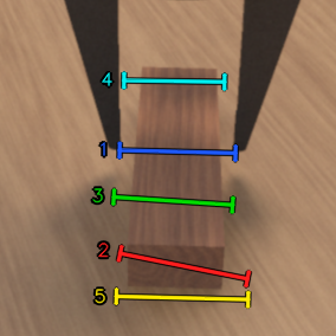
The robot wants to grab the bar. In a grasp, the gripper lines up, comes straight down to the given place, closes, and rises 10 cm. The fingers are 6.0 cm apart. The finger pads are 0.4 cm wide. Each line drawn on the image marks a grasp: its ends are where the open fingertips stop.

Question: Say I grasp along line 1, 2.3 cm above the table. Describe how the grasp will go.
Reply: It's held firmly, and lifts cleanly.
